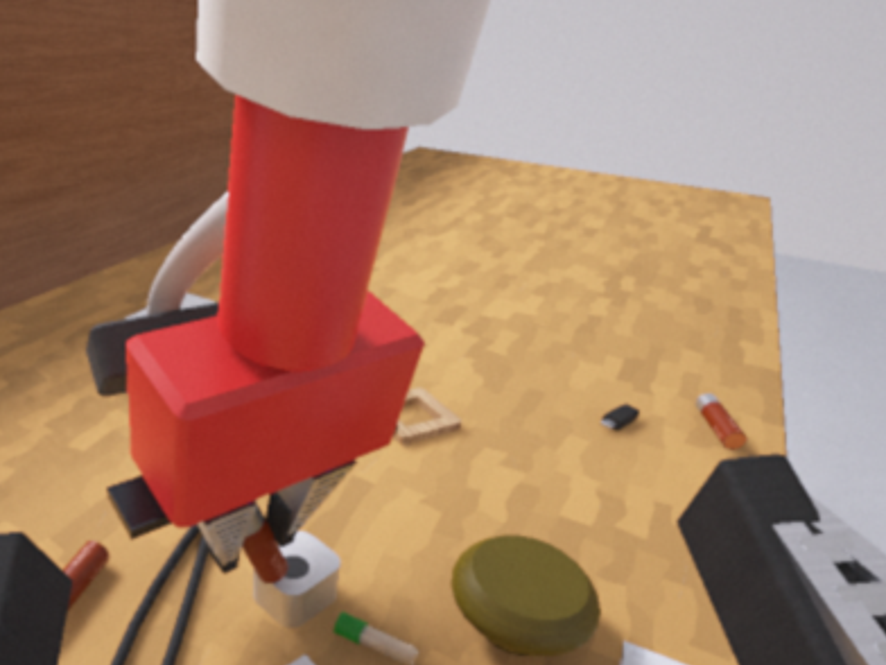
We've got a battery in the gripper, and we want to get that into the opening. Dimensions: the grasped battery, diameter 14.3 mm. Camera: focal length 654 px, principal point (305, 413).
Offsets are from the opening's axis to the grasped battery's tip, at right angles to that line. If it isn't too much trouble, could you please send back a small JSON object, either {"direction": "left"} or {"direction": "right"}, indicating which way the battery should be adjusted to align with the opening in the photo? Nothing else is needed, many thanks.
{"direction": "right"}
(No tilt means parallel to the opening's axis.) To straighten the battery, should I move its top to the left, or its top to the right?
Top to the right
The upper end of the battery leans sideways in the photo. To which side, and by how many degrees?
Left, 15.9°
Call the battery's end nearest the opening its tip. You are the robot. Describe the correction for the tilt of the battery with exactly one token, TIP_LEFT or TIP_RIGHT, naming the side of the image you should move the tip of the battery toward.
TIP_LEFT
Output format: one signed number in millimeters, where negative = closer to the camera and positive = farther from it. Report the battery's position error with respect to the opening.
-6
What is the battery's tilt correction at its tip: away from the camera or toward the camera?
The tip needs 12.9° toward the camera.
